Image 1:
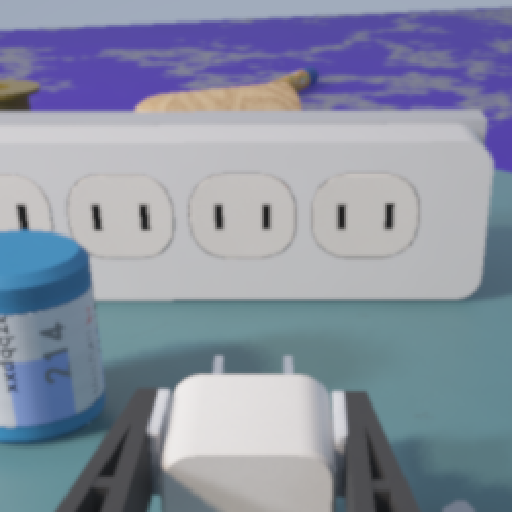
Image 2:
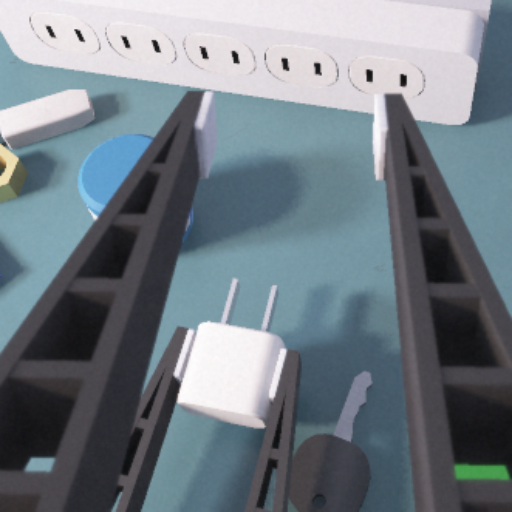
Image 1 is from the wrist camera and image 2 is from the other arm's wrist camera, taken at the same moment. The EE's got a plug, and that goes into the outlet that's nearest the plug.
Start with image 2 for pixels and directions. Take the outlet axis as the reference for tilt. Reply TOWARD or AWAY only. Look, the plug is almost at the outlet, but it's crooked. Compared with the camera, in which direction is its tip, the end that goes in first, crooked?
TOWARD
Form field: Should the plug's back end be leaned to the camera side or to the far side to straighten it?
The back end should be leaned 2° to the camera side.
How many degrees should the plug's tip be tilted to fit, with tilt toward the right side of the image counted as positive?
2°
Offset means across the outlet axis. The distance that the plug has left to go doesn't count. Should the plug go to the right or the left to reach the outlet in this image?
The left
